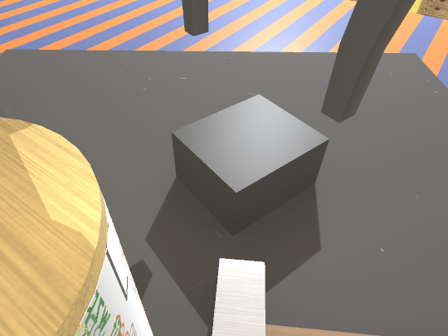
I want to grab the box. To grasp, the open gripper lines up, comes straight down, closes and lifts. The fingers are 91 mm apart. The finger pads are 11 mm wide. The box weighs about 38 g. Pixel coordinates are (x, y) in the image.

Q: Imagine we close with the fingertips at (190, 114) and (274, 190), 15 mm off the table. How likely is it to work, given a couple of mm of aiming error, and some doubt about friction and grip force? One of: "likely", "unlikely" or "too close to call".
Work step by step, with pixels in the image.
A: Way in: a finger hits the box at (290, 161).
Answer: unlikely
